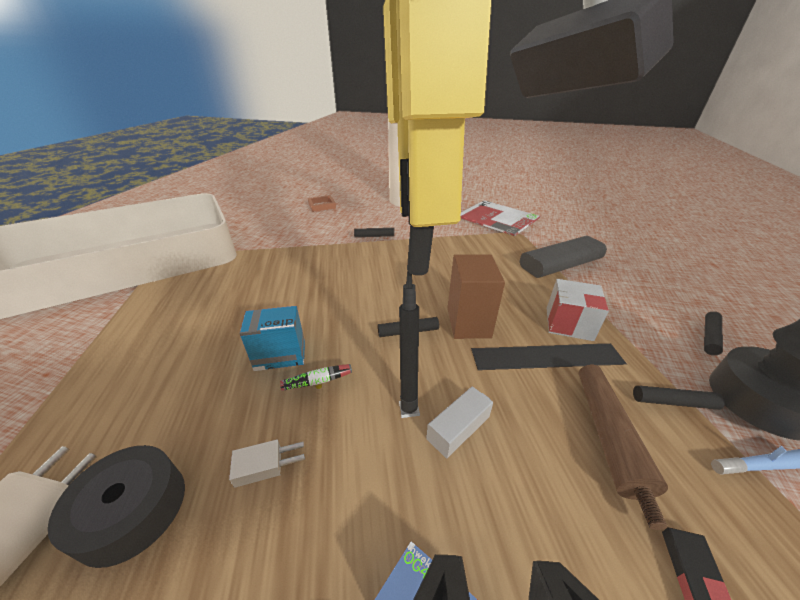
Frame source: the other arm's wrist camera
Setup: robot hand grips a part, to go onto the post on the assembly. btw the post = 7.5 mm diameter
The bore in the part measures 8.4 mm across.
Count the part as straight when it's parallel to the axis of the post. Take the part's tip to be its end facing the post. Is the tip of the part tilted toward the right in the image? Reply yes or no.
no

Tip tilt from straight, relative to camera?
11.1° away from the camera.

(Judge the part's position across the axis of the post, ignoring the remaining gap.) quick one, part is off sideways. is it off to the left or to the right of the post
to the right

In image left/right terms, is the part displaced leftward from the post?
No

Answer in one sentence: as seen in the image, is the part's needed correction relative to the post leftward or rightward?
Its needed correction is leftward.
